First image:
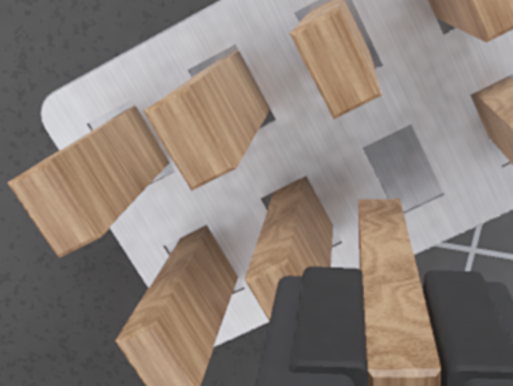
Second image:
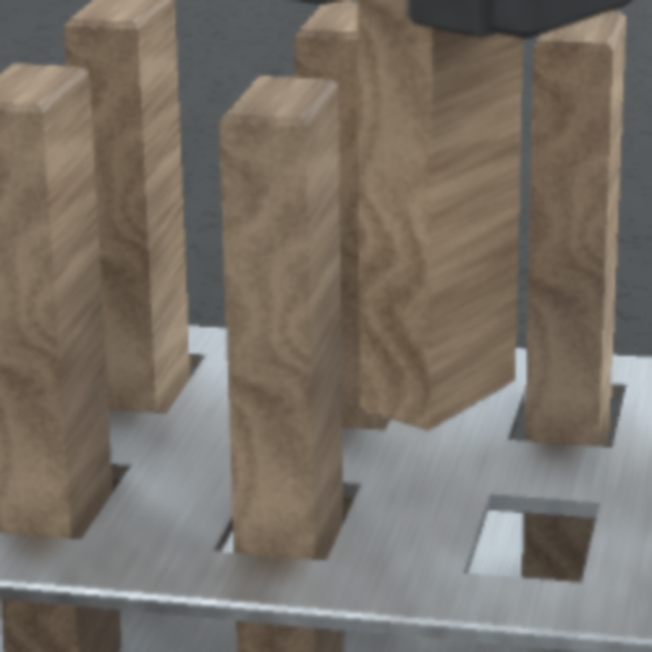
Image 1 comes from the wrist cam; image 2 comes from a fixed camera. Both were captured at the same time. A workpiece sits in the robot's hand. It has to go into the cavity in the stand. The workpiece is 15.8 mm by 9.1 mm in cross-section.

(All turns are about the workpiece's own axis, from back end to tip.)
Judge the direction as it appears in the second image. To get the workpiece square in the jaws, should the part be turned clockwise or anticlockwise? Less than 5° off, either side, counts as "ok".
ok

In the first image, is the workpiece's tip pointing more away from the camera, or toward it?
away

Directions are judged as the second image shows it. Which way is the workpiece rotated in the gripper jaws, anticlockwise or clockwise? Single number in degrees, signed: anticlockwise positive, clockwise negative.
+2.6
